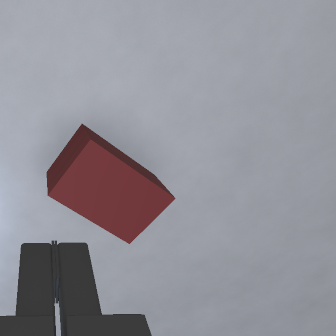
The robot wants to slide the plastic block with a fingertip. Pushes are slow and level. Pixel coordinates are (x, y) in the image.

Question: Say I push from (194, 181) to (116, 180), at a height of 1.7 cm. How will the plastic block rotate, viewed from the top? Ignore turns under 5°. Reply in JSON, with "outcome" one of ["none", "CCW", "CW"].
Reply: {"outcome": "none"}
